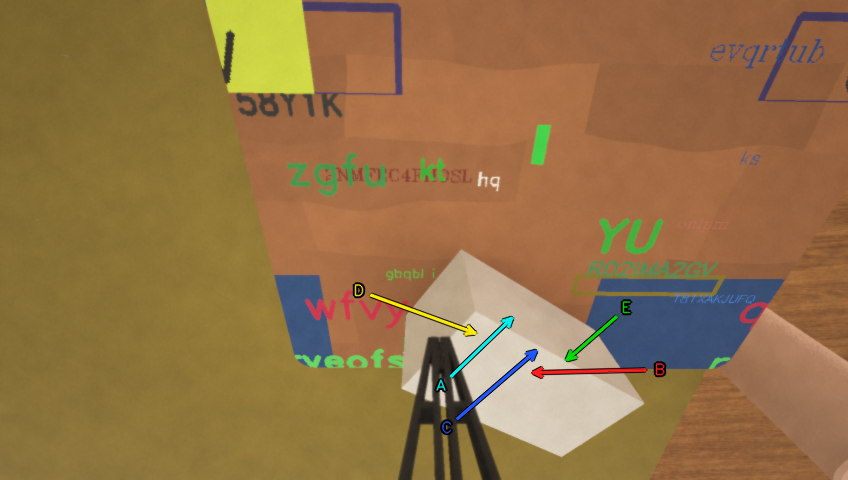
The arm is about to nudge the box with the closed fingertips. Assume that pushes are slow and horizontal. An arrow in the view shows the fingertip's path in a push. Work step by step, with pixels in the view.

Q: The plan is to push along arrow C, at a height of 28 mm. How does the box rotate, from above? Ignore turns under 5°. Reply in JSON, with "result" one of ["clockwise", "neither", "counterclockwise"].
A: Center of mass: [512, 354]
Path: [457, 418] to [535, 351]
Looking along the push, its line passes 9 mm right of the center of mass.
Pushing on the right turns it counterclockwise.
Answer: {"result": "counterclockwise"}
